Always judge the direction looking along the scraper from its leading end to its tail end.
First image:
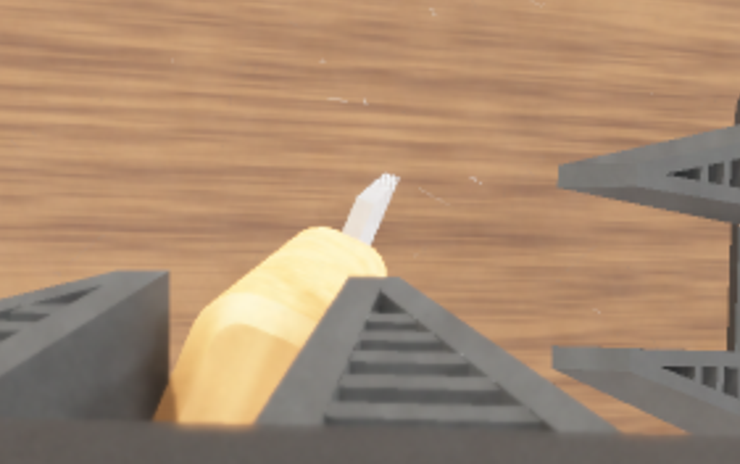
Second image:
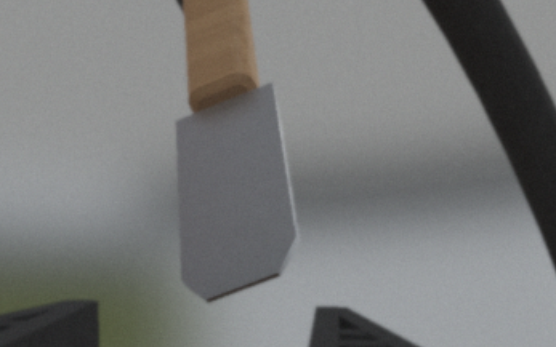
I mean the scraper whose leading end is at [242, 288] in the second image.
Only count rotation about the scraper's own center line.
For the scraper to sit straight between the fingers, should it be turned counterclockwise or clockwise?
Clockwise
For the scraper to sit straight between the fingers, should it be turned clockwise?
Yes
